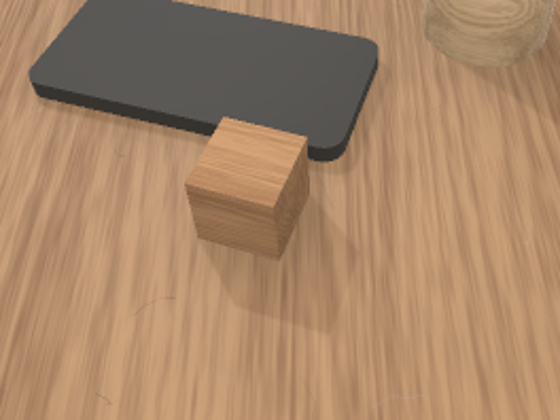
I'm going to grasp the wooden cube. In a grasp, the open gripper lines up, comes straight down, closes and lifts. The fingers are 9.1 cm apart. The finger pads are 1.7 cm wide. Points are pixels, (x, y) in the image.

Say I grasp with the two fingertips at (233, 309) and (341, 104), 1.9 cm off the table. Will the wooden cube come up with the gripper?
Yes.
